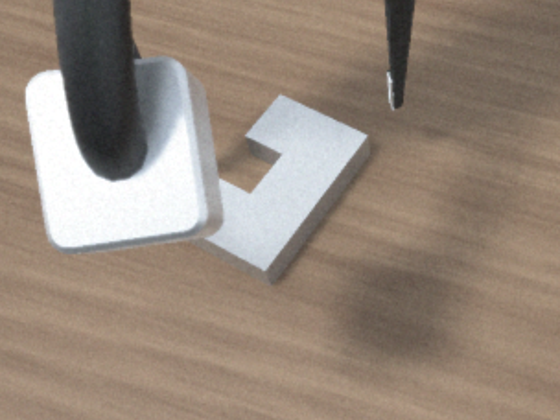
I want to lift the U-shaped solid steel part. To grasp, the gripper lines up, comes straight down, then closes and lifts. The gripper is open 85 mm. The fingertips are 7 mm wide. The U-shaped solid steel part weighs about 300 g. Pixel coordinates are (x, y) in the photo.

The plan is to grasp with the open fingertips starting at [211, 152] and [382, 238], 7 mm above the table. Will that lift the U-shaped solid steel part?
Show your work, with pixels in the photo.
Way in: clear.
The fingers overlap it by 6 mm from their tips.
Width at the pads: 25 mm
Once gripped, the pads press on it head-on.
Weight: about 300 g
Center of mass: [279, 188], 8 mm horizontally from the middle of where it's gripped
The pads can hold that.
Answer: Yes.
